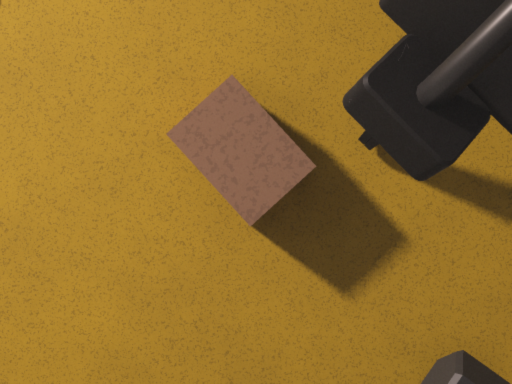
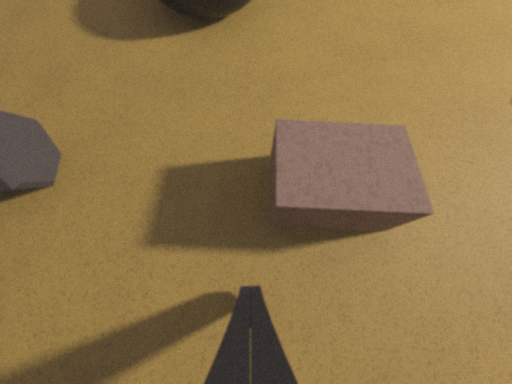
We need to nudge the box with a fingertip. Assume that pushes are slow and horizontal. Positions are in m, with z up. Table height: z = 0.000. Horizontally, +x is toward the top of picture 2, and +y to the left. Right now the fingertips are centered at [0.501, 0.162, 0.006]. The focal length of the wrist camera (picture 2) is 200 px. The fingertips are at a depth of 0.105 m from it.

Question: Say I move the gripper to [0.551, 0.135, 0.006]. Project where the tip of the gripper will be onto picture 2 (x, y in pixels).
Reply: [294, 203]

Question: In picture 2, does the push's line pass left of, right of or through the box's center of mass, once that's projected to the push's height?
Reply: Left of it

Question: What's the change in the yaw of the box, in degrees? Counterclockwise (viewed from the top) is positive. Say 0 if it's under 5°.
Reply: -14
